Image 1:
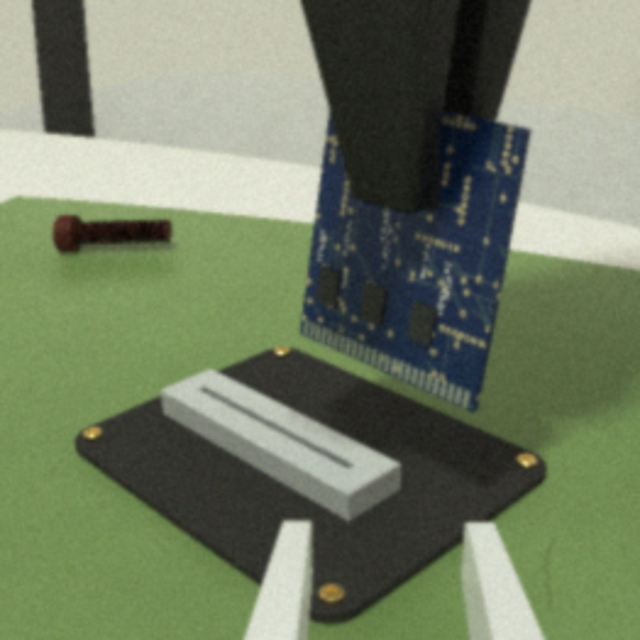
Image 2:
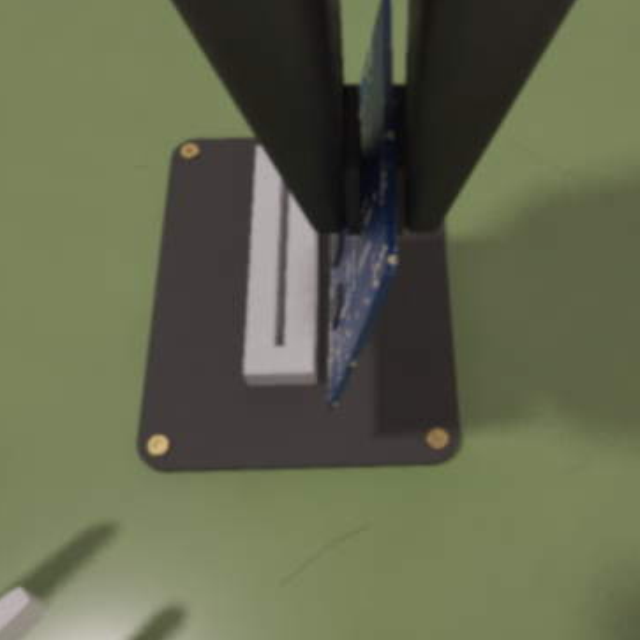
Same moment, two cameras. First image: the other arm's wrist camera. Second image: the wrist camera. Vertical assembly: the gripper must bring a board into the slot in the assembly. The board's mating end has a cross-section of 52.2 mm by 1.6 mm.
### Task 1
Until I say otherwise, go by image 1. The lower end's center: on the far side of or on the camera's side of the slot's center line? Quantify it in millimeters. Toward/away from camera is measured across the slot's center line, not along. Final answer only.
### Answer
camera's side, 7 mm
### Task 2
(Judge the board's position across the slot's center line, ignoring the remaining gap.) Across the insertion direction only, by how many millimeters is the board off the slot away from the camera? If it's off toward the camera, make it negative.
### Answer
-7 mm
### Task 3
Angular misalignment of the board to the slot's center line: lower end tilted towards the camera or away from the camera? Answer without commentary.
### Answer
towards
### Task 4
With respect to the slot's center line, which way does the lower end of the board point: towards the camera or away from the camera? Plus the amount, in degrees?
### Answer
towards, 7°
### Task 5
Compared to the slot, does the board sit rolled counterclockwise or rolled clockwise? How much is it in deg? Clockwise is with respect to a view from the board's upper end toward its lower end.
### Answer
clockwise, 1°
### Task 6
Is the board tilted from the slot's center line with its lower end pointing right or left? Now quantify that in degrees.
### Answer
left, 9°
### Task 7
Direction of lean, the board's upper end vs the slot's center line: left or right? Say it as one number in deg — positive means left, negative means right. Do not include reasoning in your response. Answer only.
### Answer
-9
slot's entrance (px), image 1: (270, 423)
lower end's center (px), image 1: (381, 369)
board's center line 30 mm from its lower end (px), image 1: (403, 235)
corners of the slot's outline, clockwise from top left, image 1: (198, 388), (205, 385), (354, 463), (347, 467)
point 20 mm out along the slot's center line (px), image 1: (266, 345)
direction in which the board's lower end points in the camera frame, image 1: [-0.14, 0.91, 0.38]
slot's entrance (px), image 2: (282, 249)
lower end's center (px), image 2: (334, 295)
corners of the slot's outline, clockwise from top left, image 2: (281, 165), (290, 165), (284, 345), (274, 345)
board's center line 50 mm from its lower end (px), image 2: (379, 148)
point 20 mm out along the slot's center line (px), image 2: (272, 202)
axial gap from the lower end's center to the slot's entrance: 17 mm
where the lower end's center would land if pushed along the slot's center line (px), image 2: (338, 328)
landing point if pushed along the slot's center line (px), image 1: (380, 435)
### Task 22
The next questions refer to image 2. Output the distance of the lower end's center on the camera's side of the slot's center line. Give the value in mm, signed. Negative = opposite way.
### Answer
24
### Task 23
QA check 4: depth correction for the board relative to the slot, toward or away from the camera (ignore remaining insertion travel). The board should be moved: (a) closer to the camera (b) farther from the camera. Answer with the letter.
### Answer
b
